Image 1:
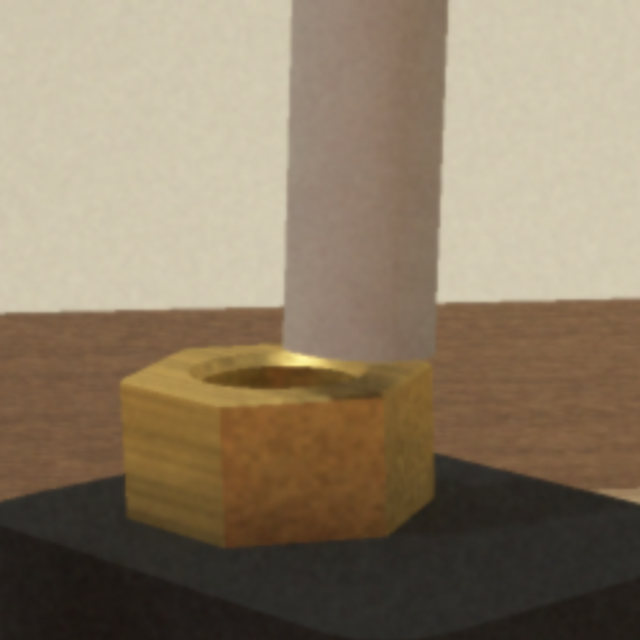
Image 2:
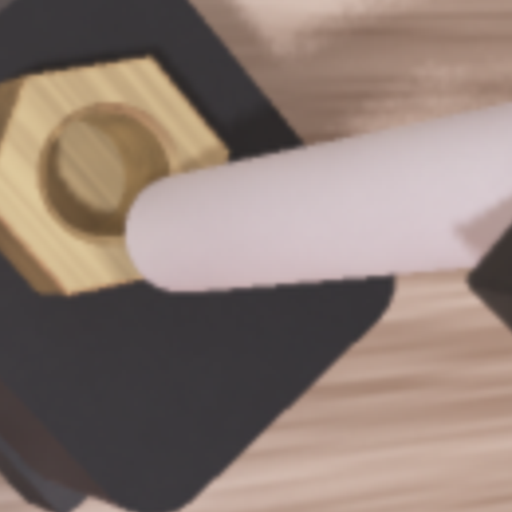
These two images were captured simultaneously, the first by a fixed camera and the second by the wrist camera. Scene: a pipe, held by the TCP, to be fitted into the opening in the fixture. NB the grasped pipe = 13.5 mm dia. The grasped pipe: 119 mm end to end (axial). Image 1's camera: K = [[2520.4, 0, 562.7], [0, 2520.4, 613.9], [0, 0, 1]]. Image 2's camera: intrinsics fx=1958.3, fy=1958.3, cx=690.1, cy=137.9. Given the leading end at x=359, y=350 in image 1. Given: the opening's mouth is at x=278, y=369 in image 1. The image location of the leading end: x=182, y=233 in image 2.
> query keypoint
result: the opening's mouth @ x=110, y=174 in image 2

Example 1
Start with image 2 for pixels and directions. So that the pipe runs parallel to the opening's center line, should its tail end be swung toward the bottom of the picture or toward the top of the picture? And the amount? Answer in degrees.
Down, 3°

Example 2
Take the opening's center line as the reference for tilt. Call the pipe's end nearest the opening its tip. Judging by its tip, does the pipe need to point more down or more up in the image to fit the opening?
up

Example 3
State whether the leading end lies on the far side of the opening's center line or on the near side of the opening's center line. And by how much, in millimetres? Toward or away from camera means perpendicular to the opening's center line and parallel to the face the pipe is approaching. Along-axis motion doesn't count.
Far side, 7.1 mm

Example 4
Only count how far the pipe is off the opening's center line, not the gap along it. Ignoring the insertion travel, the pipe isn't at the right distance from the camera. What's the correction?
Bring it closer to the camera.

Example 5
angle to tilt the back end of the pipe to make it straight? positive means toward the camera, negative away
+3°

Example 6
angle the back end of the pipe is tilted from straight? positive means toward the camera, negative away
-3°

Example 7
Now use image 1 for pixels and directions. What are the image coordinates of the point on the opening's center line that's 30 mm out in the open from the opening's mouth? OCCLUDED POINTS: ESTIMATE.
x=267, y=35

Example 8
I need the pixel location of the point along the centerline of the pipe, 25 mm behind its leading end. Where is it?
x=368, y=63

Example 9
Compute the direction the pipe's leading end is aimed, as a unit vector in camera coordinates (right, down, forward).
[-0.05, 0.97, 0.24]

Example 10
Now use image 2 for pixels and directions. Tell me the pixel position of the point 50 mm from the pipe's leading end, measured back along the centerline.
x=383, y=203

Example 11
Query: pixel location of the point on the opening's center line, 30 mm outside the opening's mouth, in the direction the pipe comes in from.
x=197, y=166

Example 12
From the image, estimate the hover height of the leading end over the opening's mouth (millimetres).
3.1 mm

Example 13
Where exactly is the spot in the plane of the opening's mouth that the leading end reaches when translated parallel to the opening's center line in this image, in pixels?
x=174, y=233

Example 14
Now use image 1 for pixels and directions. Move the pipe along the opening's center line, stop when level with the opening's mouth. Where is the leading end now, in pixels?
x=359, y=384
